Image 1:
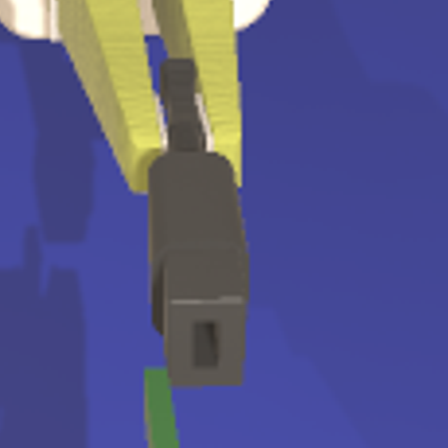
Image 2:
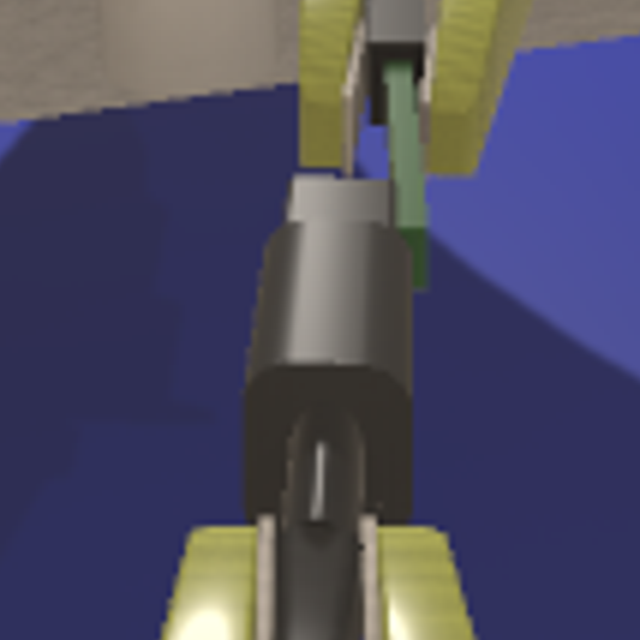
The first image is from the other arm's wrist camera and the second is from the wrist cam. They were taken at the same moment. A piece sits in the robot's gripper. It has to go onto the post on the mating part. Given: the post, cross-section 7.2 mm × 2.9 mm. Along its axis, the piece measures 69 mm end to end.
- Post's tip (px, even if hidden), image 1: (155, 388)
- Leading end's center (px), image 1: (206, 345)
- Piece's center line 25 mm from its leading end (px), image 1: (193, 229)
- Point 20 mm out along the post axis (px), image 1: (142, 297)
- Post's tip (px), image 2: (413, 261)
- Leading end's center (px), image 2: (342, 245)
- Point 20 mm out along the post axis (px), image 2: (424, 397)
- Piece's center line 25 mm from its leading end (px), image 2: (331, 401)
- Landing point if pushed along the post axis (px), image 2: (341, 227)
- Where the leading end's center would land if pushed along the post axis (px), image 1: (209, 360)
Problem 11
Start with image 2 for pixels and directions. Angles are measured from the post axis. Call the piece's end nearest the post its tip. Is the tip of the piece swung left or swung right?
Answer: It's swung right.
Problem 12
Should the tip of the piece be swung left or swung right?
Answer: It should be swung left.
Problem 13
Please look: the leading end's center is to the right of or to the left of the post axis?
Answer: Left
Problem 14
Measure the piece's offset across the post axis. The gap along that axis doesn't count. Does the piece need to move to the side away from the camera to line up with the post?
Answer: Yes
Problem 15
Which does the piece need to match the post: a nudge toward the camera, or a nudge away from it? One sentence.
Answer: It needs a nudge away from the camera.
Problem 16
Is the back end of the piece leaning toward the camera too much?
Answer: Yes
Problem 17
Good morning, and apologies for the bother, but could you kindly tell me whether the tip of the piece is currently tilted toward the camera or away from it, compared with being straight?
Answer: Away
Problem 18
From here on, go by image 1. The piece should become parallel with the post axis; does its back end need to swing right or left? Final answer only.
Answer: Left
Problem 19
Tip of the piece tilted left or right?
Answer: Left
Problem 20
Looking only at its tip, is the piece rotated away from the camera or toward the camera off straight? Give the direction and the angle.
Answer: Away from the camera, 4°
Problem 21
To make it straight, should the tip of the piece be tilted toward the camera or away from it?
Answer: The tip should be tilted 4° toward the camera.
